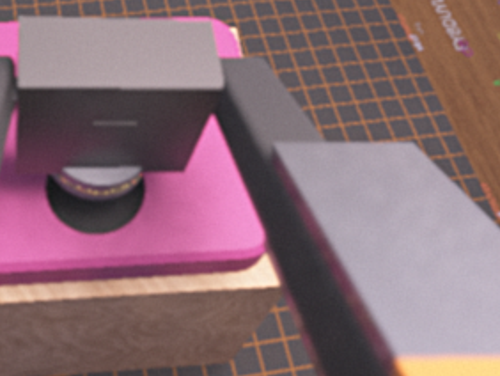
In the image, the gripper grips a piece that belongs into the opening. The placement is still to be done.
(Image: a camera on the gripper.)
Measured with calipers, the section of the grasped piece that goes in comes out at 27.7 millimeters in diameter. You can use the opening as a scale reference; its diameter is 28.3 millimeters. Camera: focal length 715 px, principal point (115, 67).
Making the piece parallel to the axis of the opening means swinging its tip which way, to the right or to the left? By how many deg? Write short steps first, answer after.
Tip at (96, 154)
30 mm back along its center line: (109, 96)
If it were straight, that would be at (99, 95)
The difference has a component of 10.0 px to the right
At about 4.17 px/mm, that's 10.0 / 4.17 = 2.4 mm
Its upper end leans asin(2.4 / 30) = 5° that way, so its tip points to the left
So: 5° right
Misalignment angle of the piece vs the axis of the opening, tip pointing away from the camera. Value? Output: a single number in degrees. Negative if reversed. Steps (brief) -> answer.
Tip at (96, 154)
30 mm back along its center line: (109, 96)
If it were straight, that would be at (99, 95)
The difference has a component of 0.0 px nearer to the camera
At about 3.51 px/mm, that's 0.0 / 3.51 = 0.0 mm
Its upper end leans asin(0.0 / 30) = 0° that way
So: 0
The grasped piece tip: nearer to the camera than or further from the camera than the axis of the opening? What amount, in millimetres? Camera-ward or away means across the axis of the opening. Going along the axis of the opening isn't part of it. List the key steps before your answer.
Tip at (96, 154), opening at (95, 186)
Gap along the axis ≈ 7.8 mm
Pushed straight in, it lands at (95, 167)
Its miss has a component of 19.0 px further from the camera
Scale that way ≈ 3.23 px/mm
Offset = 19.0 / 3.23 = 5.9 mm
So: 5.9 mm further
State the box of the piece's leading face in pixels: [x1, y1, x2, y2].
[48, 113, 143, 199]
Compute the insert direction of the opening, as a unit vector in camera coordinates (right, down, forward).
[-0.05, 0.57, 0.82]
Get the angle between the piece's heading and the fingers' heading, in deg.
54
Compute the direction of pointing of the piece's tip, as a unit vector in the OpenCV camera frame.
[-0.13, 0.56, 0.82]
